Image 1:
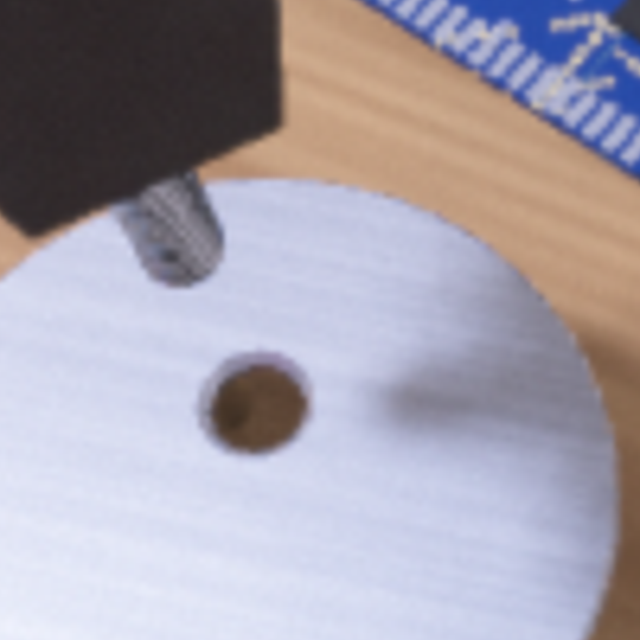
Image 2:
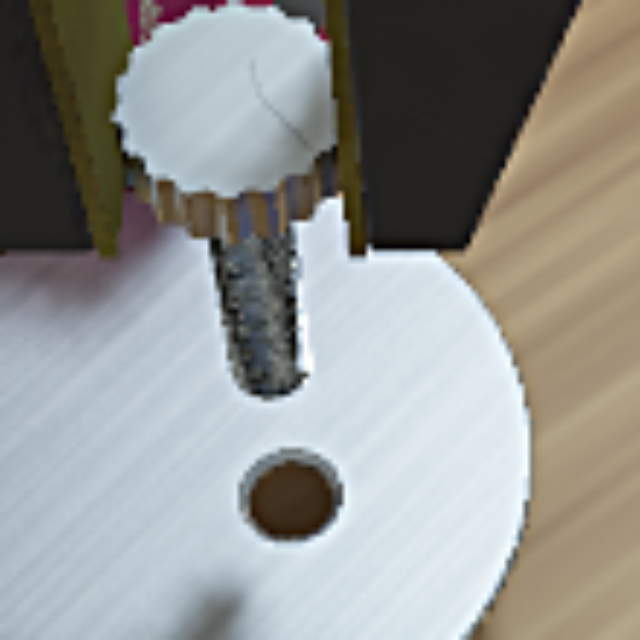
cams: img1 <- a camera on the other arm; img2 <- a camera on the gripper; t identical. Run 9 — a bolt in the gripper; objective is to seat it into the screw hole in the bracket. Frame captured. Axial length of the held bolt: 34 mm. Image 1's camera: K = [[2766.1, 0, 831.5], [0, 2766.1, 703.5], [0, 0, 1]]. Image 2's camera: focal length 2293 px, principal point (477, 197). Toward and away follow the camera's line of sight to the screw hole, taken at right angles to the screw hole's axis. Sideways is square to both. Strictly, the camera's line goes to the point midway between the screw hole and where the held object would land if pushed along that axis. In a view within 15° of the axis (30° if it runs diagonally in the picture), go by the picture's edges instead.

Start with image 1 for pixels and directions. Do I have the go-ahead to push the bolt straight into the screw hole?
Yes. It's lined up and straight, so push it straight in.
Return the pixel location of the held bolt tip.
(182, 250)
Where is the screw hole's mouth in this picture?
(255, 403)
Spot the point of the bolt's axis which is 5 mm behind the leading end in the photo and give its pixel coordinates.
(162, 211)
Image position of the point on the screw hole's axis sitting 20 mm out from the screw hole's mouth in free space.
(190, 272)
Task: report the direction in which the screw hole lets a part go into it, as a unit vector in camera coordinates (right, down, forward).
[0.02, 0.33, 0.94]
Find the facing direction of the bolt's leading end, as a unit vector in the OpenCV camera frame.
[0.03, 0.33, 0.94]
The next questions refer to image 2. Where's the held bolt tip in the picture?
(270, 366)
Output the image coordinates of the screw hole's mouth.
(290, 495)
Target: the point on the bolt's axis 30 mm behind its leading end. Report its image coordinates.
(237, 138)
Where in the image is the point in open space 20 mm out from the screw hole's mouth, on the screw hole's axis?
(272, 382)
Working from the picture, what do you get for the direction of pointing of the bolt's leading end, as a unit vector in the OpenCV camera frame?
[-0.01, 0.54, 0.84]
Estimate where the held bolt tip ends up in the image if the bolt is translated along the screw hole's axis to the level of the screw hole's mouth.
(291, 497)
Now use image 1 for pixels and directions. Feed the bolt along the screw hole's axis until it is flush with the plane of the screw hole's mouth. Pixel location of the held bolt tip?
(257, 402)
